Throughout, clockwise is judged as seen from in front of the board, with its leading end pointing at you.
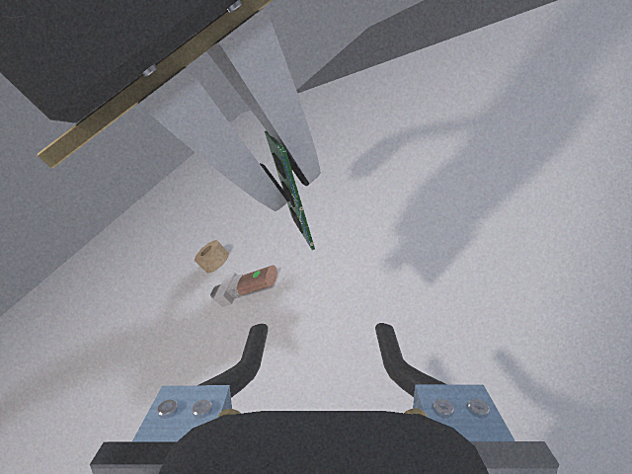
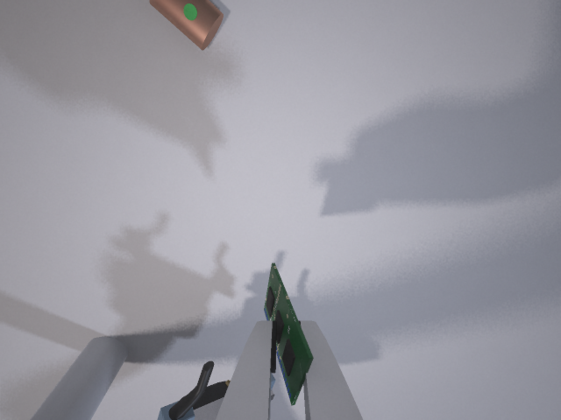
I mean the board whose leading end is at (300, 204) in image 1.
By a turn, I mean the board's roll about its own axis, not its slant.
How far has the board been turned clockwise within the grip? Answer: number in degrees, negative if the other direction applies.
18

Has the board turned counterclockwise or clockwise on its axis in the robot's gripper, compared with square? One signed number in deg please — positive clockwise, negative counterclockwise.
18
